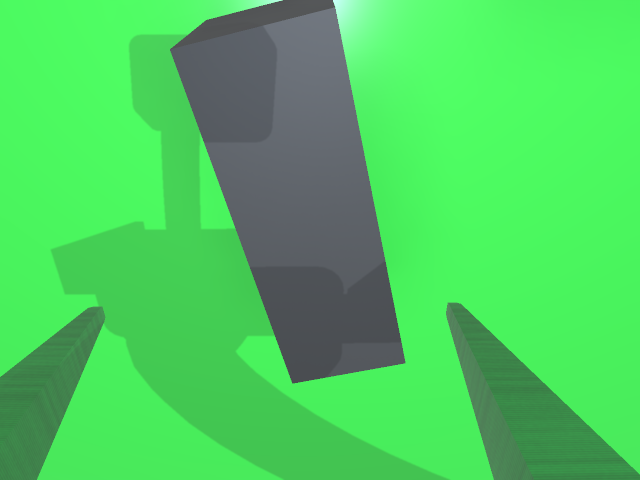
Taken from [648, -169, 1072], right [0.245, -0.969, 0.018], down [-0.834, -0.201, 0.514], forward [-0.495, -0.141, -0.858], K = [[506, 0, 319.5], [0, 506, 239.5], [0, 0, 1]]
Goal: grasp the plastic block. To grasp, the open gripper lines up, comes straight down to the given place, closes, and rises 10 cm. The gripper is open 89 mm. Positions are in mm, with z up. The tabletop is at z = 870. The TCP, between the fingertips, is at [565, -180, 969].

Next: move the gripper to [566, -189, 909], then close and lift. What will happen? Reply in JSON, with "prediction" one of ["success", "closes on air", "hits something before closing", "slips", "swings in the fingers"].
{"prediction": "success"}

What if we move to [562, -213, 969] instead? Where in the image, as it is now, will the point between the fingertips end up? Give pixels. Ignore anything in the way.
[395, 339]

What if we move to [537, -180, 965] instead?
[257, 374]

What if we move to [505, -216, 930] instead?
[342, 380]
